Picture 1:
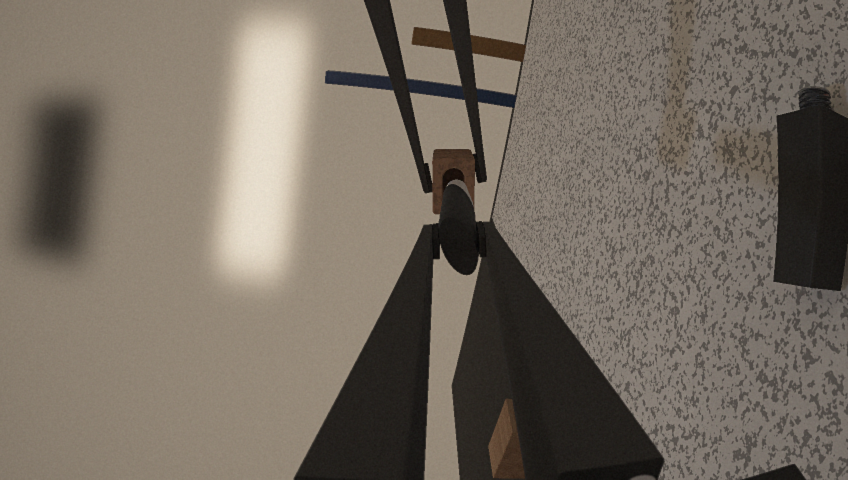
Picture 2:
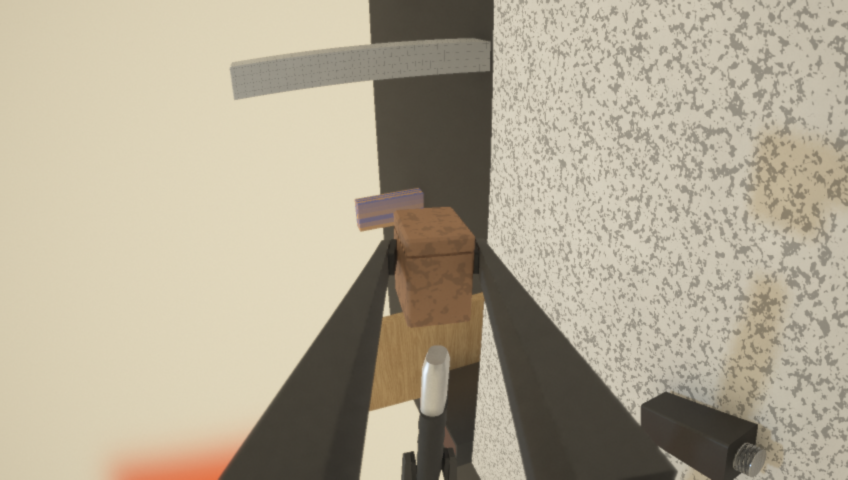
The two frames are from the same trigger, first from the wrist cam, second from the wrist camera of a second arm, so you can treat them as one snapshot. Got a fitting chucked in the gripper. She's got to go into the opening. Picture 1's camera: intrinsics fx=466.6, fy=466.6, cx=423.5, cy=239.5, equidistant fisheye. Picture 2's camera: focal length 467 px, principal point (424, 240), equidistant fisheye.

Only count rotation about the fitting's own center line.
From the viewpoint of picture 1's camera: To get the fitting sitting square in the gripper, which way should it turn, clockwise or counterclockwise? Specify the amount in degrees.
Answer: clockwise, 19 degrees
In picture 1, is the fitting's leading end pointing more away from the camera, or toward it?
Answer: away
